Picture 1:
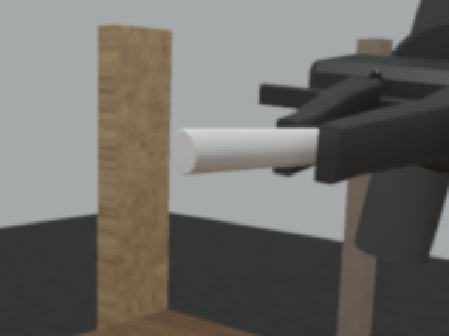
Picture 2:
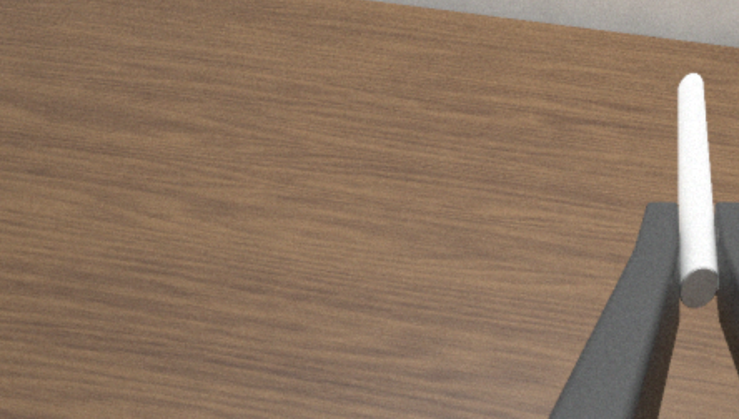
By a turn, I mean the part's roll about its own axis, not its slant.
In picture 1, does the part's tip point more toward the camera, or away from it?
Toward

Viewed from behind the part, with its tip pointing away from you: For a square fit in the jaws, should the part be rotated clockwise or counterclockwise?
Counterclockwise

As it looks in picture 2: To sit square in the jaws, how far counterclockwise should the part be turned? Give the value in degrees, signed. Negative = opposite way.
16

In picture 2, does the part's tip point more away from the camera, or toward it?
Away
